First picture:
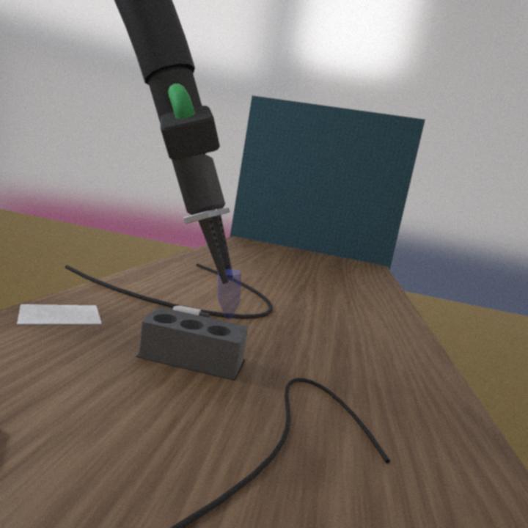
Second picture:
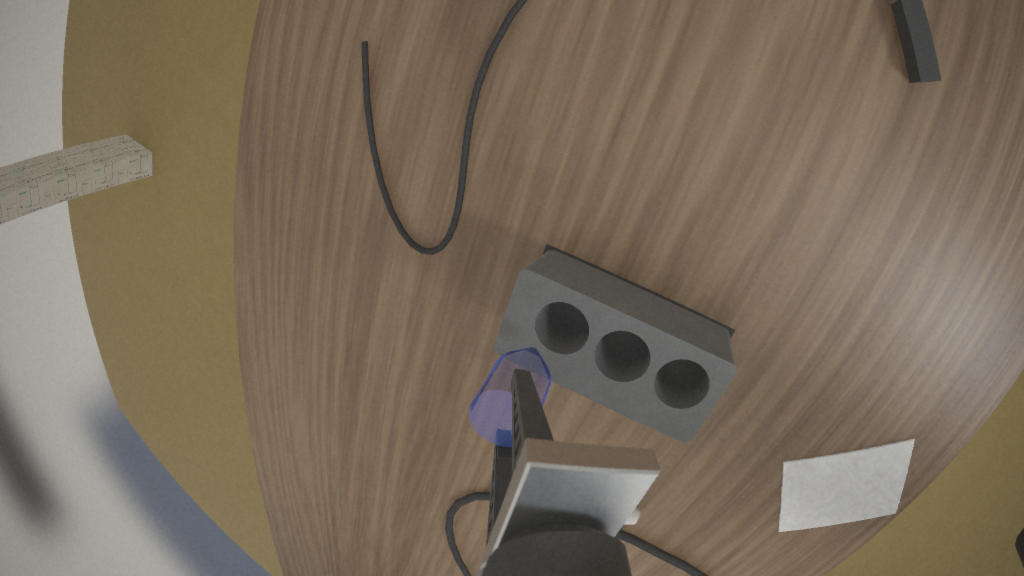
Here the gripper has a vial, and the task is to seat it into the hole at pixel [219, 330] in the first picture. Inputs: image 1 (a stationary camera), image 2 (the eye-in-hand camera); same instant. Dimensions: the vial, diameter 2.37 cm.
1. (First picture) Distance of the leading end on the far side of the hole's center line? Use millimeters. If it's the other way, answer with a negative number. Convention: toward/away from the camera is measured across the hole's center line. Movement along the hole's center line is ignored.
+9.8

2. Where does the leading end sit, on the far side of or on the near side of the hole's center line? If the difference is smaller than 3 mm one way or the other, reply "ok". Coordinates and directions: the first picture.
Far side

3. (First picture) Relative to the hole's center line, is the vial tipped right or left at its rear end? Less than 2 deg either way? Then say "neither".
Left

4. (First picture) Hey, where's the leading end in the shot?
(229, 318)

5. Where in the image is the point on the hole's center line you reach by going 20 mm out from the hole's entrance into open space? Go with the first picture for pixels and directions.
(221, 312)

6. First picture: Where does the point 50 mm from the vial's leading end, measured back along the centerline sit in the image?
(229, 273)

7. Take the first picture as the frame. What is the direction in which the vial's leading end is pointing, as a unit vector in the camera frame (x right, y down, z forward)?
[-0.03, 0.96, 0.27]

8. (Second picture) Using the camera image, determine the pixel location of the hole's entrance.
(561, 328)

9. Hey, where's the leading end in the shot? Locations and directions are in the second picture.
(532, 353)

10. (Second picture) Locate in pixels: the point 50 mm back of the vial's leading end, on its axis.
(503, 417)

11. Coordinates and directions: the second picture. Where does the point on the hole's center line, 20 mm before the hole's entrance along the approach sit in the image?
(548, 347)

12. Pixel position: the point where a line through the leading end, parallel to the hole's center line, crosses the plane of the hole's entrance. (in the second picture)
(540, 343)

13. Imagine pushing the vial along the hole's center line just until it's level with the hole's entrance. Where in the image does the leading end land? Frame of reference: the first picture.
(227, 327)
